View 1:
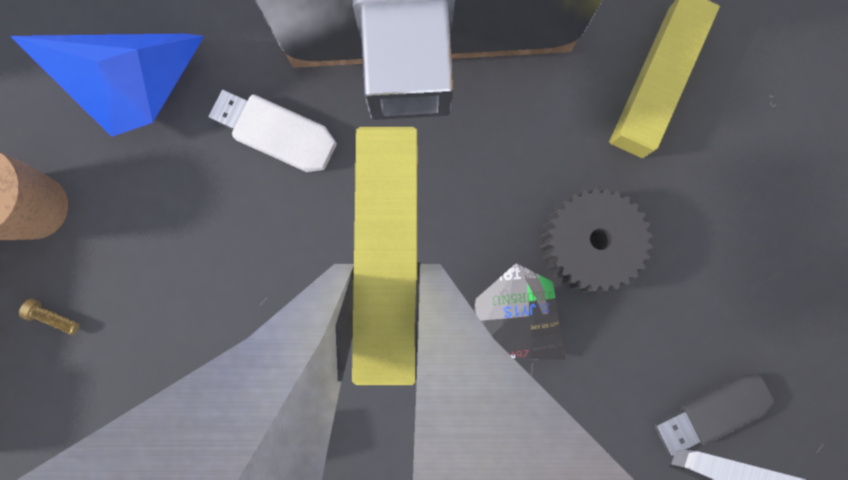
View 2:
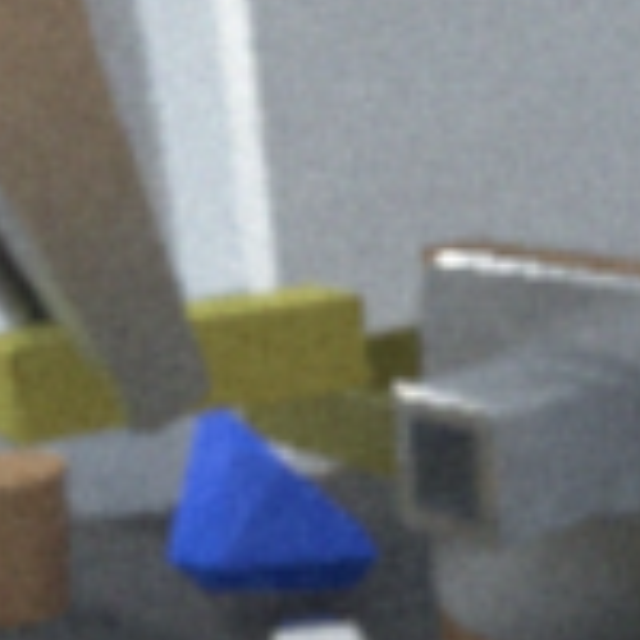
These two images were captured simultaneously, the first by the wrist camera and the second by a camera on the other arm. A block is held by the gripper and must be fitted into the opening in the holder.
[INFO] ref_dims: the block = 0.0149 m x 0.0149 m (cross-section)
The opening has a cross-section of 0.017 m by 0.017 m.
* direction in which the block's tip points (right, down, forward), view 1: [0.00, -0.99, 0.16]
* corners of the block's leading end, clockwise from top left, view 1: x=360, y=127, x=413, y=127, x=414, y=142, x=364, y=142
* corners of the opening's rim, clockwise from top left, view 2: x=408, y=413, x=475, y=429, x=479, y=527, x=414, y=506
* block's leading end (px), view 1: x=388, y=135
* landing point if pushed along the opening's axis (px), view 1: x=385, y=77
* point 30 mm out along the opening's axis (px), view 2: x=307, y=510
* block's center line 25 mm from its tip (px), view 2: x=212, y=354
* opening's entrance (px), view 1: x=409, y=106
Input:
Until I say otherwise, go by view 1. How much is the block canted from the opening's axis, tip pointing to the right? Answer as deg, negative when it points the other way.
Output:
3
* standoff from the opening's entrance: 15.5 mm
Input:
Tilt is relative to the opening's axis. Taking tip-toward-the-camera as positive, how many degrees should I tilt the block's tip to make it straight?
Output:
3 degrees
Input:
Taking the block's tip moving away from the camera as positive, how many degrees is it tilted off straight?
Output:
3°
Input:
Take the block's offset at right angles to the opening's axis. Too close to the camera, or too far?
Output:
Too close.
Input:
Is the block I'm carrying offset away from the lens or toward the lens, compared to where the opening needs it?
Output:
It's offset toward the lens.
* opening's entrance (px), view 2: x=443, y=469
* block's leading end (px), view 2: x=341, y=333
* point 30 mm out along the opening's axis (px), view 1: x=415, y=204
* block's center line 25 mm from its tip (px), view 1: x=387, y=230
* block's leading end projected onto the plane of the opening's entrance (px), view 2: x=411, y=317
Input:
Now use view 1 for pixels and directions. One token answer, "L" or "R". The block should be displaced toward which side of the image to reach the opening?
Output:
R
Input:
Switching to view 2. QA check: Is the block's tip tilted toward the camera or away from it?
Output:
The tip is tilted 2° toward the camera.
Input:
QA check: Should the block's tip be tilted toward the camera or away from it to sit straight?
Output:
The tip should be tilted 2° away from the camera.
